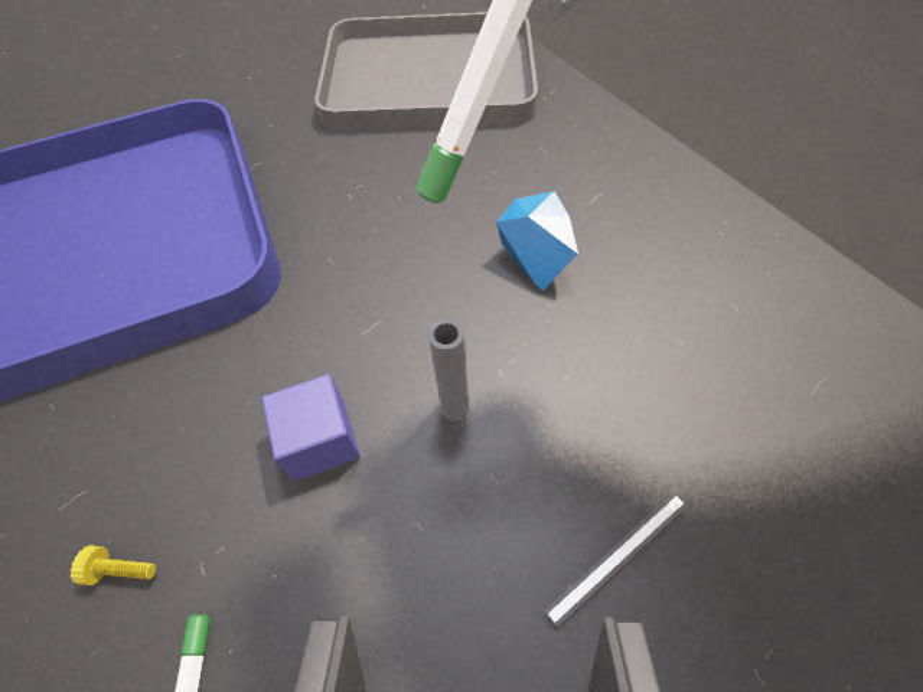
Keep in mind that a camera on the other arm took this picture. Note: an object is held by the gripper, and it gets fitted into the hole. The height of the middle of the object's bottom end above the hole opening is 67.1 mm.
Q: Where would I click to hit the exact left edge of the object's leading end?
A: (418, 192)

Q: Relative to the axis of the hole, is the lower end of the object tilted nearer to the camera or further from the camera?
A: nearer

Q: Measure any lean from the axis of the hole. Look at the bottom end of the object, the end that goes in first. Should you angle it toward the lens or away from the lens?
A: away

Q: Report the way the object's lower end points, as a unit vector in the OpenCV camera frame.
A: [-0.41, 0.75, 0.53]

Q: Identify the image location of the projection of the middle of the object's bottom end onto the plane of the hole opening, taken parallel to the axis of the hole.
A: (446, 334)

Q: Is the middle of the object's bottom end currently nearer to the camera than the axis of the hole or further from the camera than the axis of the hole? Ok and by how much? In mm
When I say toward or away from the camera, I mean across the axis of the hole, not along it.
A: 0.5 mm nearer

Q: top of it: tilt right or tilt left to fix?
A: left

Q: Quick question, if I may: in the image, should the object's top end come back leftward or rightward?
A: It should come back 29° leftward.

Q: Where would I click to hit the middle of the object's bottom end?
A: (429, 196)

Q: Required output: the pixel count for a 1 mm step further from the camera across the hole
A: 2.3

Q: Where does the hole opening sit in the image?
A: (446, 333)
